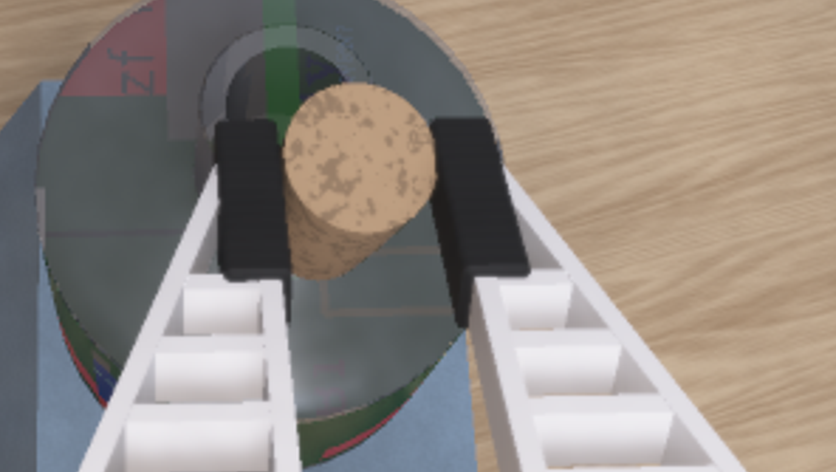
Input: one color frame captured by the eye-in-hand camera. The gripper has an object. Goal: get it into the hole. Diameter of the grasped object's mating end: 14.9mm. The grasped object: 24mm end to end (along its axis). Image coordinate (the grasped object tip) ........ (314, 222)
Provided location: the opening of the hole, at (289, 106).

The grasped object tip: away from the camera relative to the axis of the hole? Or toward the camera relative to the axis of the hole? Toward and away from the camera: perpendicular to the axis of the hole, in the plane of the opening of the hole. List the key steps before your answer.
Tip at (314, 222), hole at (289, 106)
Gap along the axis ≈ 1.8 mm
Pushed straight in, it lands at (313, 227)
Its miss has a component of 110.0 px toward the camera
Scale that way ≈ 8.19 px/mm
Offset = 110.0 / 8.19 = 13.4 mm
So: Toward
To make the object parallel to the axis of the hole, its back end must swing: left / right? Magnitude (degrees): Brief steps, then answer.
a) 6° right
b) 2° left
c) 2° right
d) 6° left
Tip at (314, 222)
20 mm back along its center line: (352, 169)
If it were straight, that would be at (332, 169)
The difference has a component of 19.1 px right
At about 9.73 px/mm, that's 19.1 / 9.73 = 2.0 mm
Its back end leans asin(2.0 / 20) = 6° that way, so its tip points left
So: d
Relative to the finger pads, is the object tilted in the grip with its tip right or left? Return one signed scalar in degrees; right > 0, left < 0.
-6
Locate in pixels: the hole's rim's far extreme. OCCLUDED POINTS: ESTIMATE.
(305, 49)
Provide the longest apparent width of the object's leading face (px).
118 px
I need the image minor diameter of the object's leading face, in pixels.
110 px
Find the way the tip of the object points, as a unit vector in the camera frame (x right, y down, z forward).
[-0.15, 0.38, 0.91]
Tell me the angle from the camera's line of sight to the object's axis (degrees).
19°
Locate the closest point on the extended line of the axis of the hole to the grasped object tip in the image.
(290, 101)
